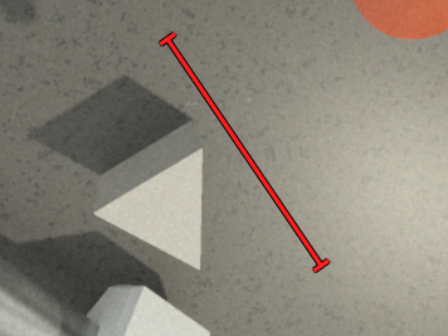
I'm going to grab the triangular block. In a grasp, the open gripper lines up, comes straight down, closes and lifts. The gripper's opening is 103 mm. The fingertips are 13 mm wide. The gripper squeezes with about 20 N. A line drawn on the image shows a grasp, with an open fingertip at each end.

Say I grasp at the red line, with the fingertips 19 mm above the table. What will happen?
The fingers miss it, and close on air.
